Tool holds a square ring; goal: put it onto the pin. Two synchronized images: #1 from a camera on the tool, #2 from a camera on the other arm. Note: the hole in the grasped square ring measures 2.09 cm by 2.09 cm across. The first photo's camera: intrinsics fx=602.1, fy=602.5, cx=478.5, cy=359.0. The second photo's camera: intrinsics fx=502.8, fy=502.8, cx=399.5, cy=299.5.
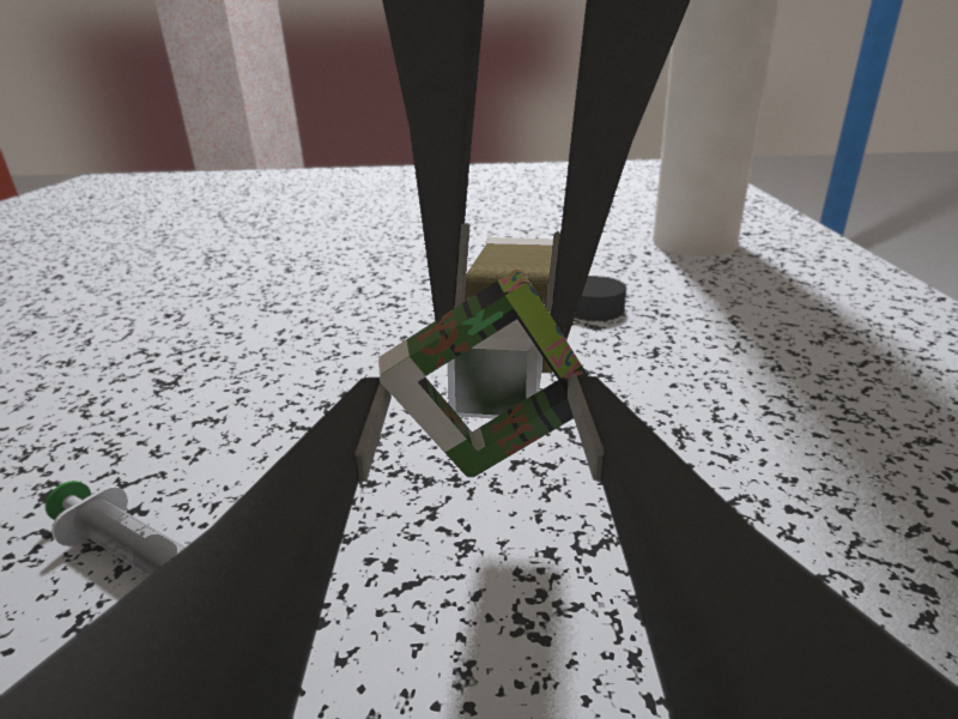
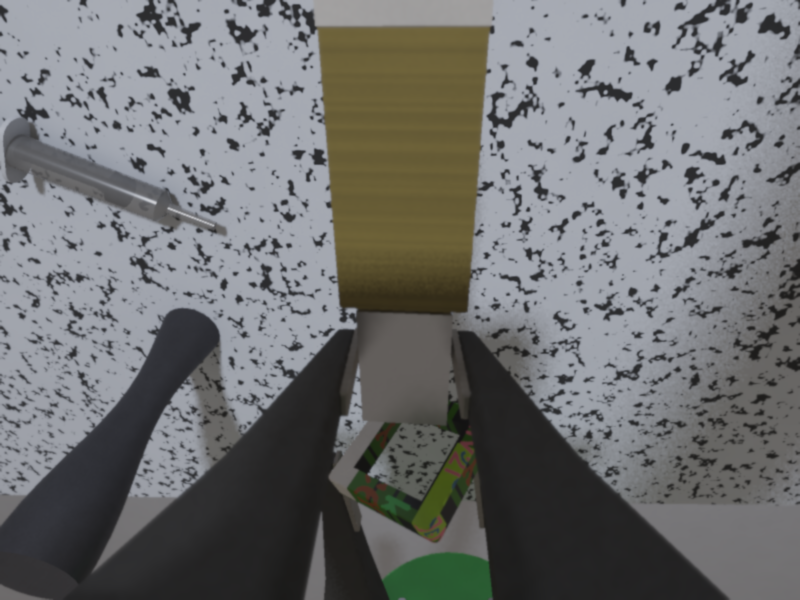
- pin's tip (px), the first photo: [490, 382]
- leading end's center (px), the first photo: [489, 370]
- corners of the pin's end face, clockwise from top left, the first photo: [454, 347], [527, 351], [525, 417], [455, 412]
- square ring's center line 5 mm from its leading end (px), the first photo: [494, 385]
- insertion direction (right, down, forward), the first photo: [0.15, -0.38, 0.91]
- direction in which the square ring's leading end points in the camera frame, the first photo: [-0.18, -0.52, 0.84]
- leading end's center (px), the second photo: [408, 446]
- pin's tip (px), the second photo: [407, 400]
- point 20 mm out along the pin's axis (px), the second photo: [406, 457]
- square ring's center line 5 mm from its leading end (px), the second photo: [415, 457]
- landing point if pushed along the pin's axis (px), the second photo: [409, 420]
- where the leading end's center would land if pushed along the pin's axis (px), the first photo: [495, 354]
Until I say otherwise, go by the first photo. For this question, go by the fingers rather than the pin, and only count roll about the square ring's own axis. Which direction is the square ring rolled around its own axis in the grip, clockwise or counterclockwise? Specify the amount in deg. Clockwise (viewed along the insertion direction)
counterclockwise, 31.1 degrees
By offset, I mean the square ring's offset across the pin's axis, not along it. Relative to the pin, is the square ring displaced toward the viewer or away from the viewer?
Toward the viewer
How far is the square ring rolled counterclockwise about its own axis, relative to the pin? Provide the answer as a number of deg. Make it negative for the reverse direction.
+31.3
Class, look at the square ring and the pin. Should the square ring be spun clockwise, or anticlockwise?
clockwise
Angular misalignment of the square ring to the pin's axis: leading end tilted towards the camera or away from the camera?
towards
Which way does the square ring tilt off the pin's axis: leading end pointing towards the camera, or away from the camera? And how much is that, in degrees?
towards, 3.9 degrees
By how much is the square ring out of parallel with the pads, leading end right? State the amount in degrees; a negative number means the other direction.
-10.1
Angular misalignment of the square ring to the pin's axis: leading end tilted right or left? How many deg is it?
left, 20.6 degrees
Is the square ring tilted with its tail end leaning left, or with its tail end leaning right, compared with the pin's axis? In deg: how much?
right, 20.6 degrees
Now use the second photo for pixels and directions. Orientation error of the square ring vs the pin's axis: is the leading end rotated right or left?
left
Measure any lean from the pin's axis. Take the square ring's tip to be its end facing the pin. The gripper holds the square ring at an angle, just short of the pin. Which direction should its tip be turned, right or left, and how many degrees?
Right, 19.2 degrees
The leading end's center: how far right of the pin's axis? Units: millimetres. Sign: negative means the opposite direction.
+0.5
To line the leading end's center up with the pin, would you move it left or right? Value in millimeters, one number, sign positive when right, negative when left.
-0.5
